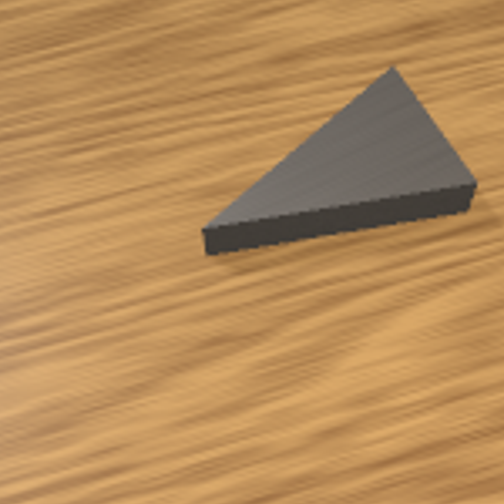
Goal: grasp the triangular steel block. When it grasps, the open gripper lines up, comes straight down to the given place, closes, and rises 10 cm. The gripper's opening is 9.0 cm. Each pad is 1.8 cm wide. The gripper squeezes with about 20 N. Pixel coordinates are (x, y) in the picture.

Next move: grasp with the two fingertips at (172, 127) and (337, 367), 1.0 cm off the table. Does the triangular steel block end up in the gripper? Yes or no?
Yes
